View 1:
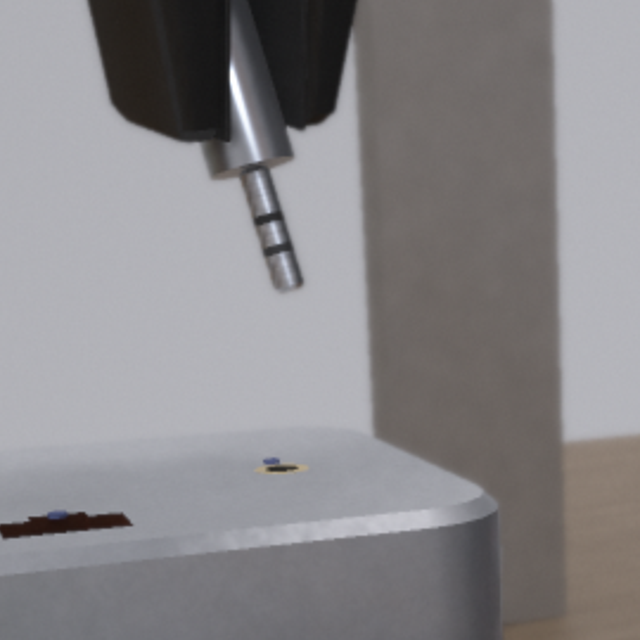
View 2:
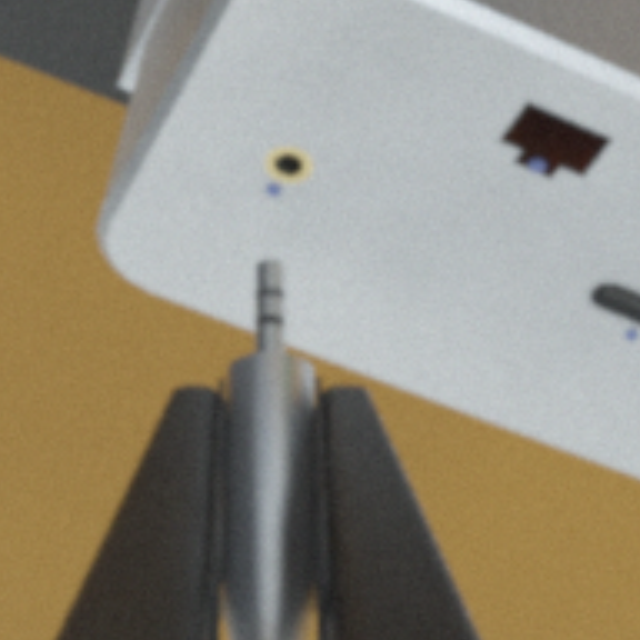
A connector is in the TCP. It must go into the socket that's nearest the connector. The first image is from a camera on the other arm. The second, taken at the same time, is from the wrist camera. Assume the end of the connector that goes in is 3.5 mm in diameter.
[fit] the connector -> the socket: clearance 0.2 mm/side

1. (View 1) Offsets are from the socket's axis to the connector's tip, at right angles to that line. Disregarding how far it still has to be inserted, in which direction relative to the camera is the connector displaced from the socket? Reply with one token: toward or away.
toward
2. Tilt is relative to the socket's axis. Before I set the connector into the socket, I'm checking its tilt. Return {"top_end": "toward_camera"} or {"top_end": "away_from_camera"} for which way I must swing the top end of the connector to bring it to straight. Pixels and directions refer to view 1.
{"top_end": "toward_camera"}
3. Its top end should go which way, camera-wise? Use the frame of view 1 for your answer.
Toward the camera.
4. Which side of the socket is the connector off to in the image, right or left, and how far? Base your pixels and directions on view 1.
Right, 2.2 mm
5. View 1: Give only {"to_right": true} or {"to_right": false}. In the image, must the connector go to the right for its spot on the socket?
{"to_right": false}
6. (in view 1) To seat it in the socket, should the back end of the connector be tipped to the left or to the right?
right
